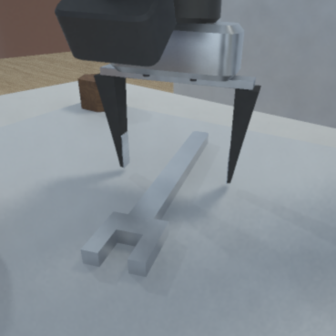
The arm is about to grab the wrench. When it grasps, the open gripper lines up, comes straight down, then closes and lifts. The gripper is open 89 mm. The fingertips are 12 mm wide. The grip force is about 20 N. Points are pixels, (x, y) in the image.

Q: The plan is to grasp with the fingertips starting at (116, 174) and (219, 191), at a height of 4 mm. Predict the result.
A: It's held firmly, and lifts cleanly.
